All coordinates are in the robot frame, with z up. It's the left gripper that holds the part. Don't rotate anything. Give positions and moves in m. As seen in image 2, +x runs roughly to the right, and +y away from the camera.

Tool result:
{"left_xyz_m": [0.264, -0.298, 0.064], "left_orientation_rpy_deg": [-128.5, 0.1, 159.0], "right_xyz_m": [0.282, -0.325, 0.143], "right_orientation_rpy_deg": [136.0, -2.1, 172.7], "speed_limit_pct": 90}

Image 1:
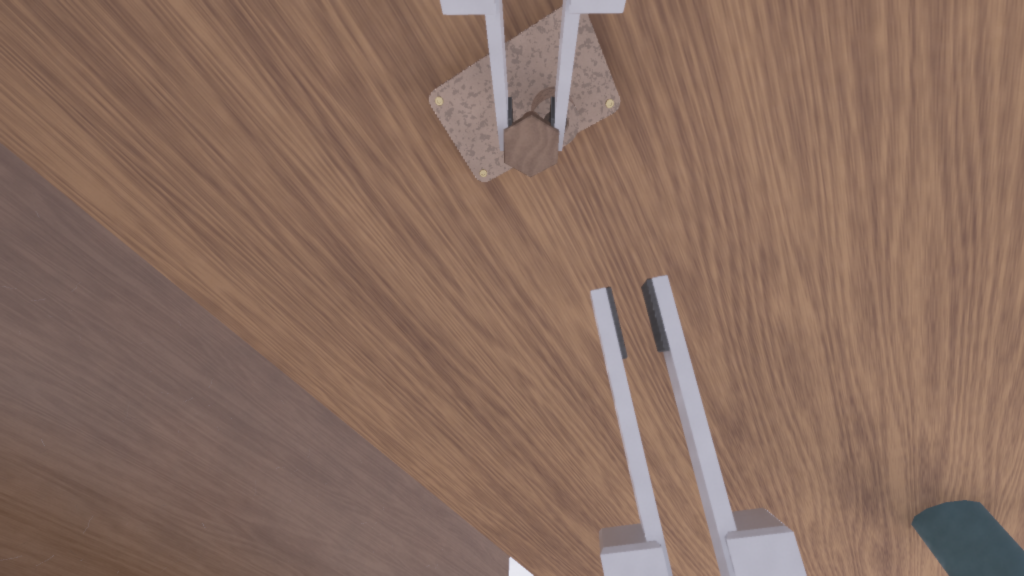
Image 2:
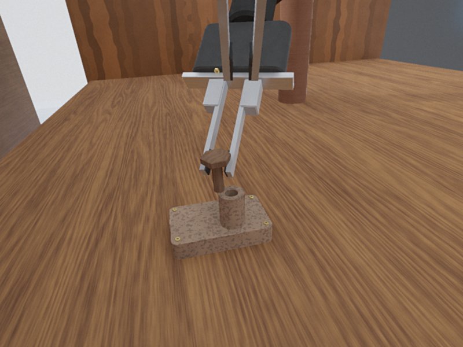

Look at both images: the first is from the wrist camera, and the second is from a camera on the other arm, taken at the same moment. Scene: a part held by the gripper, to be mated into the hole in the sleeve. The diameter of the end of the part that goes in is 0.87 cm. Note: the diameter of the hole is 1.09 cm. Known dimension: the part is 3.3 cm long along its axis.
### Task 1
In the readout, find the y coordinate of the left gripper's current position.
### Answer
-0.298
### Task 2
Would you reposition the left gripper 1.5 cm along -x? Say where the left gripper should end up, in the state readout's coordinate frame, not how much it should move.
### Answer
[0.249, -0.298, 0.064]
